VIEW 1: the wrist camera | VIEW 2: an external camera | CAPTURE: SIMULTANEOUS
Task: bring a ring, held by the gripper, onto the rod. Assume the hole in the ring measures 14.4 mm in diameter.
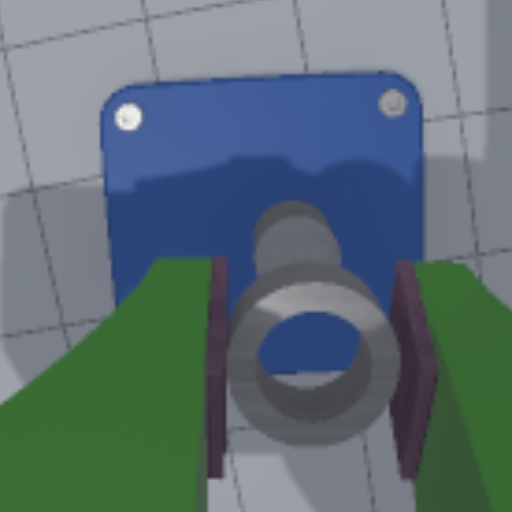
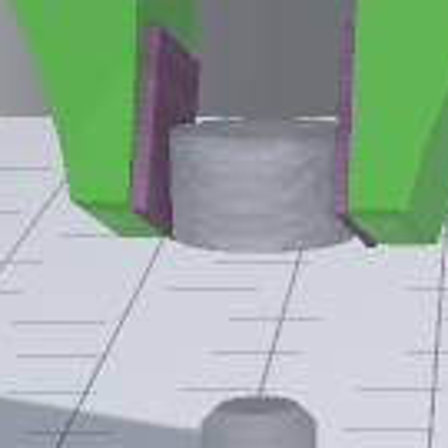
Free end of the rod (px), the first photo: [298, 261]
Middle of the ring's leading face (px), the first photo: [306, 337]
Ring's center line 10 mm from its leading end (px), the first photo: [312, 361]
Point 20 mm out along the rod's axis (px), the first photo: [307, 294]
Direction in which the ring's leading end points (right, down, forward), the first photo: [-0.02, -0.29, 0.96]
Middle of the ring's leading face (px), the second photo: [265, 236]
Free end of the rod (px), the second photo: [257, 405]
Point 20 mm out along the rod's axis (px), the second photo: [253, 234]
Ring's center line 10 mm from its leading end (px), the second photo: [263, 150]
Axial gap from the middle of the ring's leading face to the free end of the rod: 1.87 cm
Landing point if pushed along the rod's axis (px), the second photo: [269, 393]
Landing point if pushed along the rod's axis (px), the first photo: [298, 301]
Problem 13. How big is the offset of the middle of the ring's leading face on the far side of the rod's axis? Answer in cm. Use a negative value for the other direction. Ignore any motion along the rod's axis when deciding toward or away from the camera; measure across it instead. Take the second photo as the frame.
+0.61
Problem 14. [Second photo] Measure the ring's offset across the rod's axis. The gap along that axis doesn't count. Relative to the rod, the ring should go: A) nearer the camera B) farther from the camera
A
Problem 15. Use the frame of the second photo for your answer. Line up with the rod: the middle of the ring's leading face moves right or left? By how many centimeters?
Left, 0.14 cm
